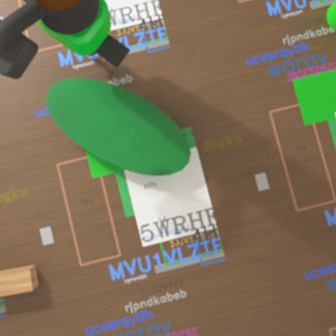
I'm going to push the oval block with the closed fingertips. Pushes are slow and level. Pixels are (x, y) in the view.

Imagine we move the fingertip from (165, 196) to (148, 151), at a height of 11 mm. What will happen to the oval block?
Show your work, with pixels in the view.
In the view, it goes mostly up.
The center of mass is at (118, 127).
The push's line passes right of the center of mass.
Pushing up, right of the center of mass, turns it counterclockwise.
Answer: It slides, and turns counterclockwise by about 15° (seen from above).
